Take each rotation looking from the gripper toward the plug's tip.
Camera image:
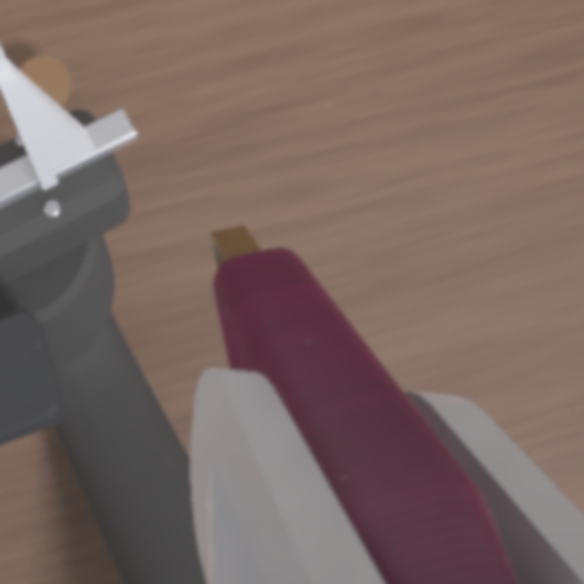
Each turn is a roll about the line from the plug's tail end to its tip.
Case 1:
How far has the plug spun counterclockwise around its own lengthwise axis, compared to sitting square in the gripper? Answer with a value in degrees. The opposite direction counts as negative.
+18
